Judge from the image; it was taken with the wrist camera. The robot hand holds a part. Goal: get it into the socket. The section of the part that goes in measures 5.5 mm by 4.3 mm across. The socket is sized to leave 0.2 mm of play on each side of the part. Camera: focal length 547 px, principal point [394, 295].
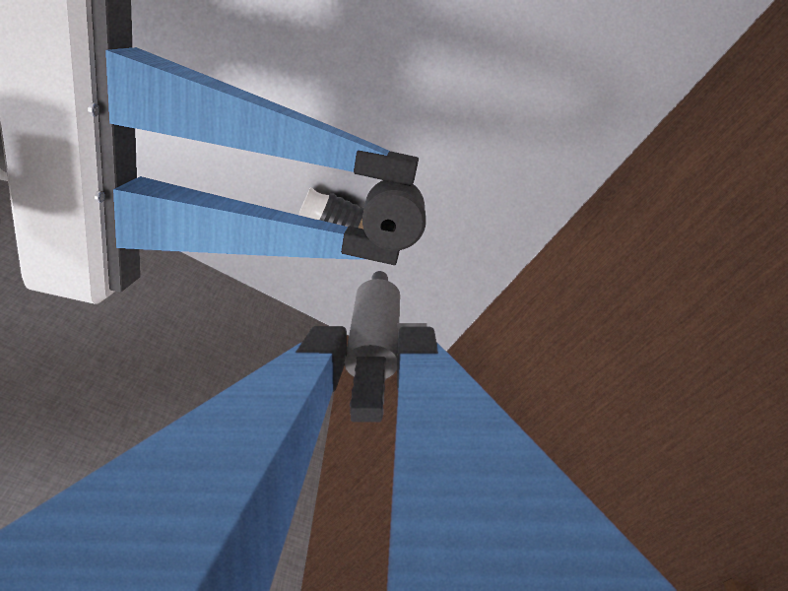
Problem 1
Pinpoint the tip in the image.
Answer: [380, 277]
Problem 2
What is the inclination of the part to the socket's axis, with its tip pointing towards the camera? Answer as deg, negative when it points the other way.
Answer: 1
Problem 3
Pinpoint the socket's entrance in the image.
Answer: [388, 226]
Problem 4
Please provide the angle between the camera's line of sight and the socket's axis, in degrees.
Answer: 21
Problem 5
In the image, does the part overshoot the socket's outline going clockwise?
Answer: No.
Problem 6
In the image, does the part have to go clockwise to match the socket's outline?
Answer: Yes.
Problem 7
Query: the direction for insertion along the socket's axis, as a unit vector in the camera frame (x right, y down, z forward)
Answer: [0.02, -0.47, 0.88]
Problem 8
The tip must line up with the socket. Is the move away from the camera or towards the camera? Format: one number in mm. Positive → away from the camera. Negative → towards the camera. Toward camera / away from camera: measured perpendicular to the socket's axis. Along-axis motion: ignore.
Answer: -7.7
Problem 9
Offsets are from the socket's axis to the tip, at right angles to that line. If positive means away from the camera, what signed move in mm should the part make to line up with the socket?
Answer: -7.7 mm
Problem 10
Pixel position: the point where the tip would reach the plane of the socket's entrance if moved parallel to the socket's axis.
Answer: [383, 245]
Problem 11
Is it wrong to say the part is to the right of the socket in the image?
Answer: Yes
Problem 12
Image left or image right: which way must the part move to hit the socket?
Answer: Image right
